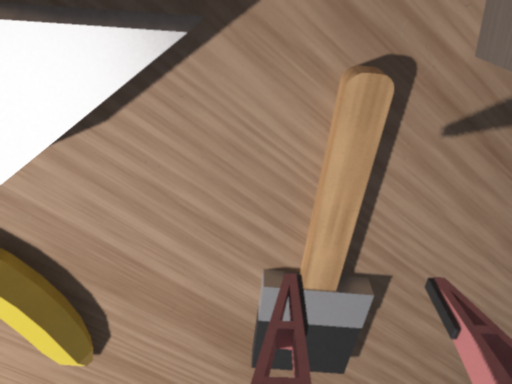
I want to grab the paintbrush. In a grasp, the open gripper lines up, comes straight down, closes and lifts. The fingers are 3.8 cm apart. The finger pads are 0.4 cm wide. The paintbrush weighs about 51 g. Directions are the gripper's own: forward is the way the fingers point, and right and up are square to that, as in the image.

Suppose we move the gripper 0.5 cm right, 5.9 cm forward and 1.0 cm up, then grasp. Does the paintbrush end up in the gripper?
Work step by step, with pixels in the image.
Open fingertips: (302, 162) and (391, 165)
Their height above the table: 0.9 cm
Way in: clear.
The fingers overlap it by 0.3 cm from their tips.
Width at the pads: 1.7 cm
Once gripped, the pads press on it head-on.
Weight: about 51 g
Center of mass: (316, 285), 7.5 cm horizontally from the middle of where it's gripped
The pads can hold that.
Answer: Yes.
